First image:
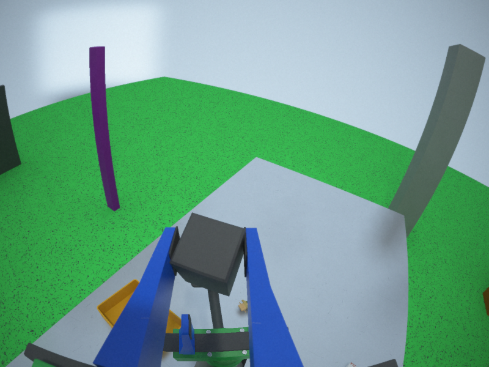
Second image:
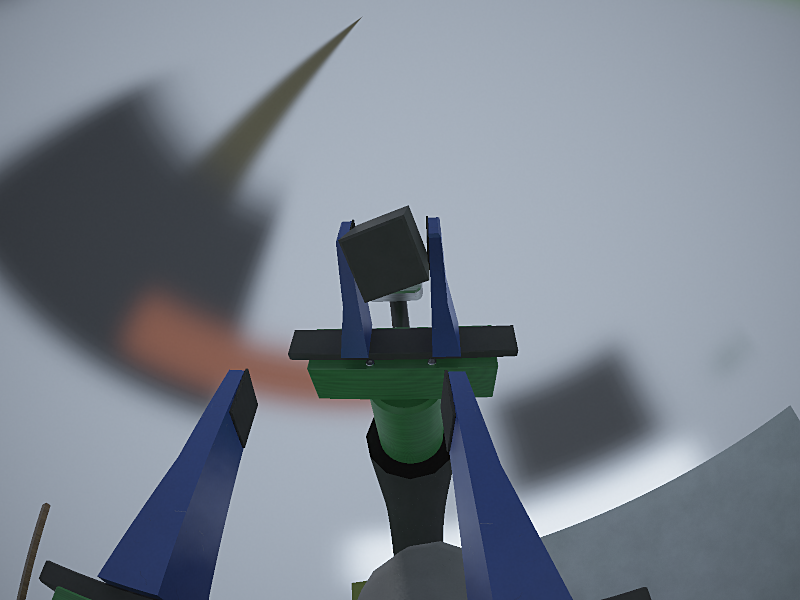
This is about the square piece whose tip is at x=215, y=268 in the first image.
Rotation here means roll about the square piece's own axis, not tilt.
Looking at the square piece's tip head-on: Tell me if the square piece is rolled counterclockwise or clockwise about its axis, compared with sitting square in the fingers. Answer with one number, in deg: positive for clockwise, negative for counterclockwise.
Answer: -18

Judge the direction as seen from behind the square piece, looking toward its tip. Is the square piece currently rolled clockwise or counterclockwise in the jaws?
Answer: Clockwise

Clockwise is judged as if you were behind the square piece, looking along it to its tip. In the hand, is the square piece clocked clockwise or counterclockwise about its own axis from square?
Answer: Clockwise
